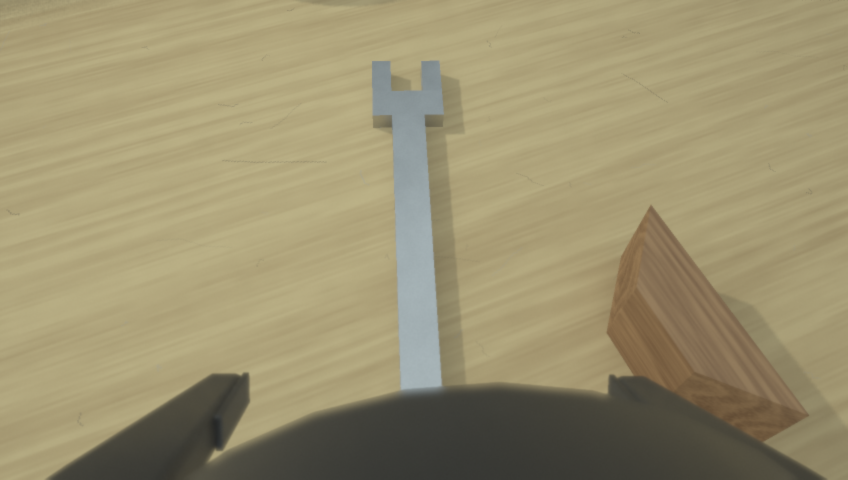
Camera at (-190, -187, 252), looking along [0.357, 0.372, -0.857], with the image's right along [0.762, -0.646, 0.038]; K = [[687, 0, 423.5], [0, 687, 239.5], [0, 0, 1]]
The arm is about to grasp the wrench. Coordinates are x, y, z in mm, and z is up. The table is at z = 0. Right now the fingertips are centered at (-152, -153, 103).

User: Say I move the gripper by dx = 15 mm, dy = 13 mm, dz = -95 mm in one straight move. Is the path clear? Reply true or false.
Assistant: true
